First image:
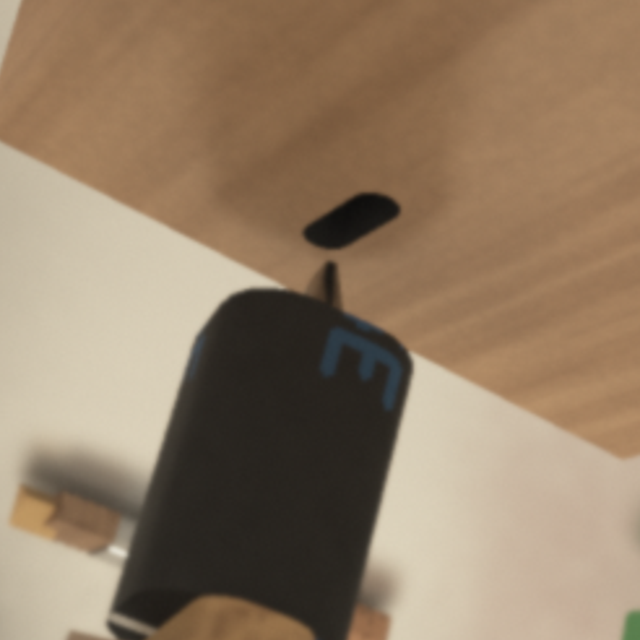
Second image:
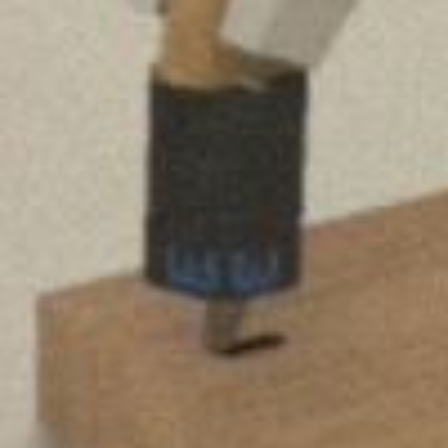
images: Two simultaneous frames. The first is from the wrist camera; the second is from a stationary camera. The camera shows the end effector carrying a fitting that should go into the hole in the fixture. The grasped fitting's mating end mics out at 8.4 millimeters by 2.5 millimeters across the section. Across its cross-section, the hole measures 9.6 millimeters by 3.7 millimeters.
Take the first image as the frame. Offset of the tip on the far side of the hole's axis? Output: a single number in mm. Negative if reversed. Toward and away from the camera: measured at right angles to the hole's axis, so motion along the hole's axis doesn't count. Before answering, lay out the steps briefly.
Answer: The first image: tip at (324, 273), hole at (350, 222)
The second image: tip at (218, 350), hole at (248, 346)
Let g be the gap along the axis, d the offset away from the first image's camera, and s the offset to the right in the first image
s ≈ -1.0 mm
In the first image it looks 4.0 mm out along the axis: 0.86 g + 0.51 d = 4.0
In the second image it looks -0.5 mm out along the axis: 0.92 g - 0.36 d - 0.17 s = -0.5
Solving: g = 1.4 mm, d = 5.5 mm
Answer: +5.5
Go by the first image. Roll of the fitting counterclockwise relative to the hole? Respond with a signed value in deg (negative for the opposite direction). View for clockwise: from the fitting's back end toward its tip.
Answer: +11
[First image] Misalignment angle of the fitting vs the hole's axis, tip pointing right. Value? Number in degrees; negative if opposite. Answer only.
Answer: +2
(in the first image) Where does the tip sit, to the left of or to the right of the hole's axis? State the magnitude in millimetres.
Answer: left, 1.0 mm
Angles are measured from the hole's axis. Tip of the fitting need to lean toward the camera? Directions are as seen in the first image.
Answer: Yes
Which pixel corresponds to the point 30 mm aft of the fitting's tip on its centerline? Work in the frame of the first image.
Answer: (225, 626)
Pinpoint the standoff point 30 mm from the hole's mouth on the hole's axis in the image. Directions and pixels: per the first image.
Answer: (259, 610)
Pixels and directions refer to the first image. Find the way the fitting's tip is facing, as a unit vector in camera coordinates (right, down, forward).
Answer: [0.27, -0.90, 0.33]
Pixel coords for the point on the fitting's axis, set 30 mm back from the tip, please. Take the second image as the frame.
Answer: (228, 84)
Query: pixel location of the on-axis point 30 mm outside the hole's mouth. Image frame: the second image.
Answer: (252, 92)
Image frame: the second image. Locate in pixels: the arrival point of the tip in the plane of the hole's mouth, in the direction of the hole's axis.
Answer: (218, 362)
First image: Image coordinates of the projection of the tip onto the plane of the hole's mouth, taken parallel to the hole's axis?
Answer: (327, 257)
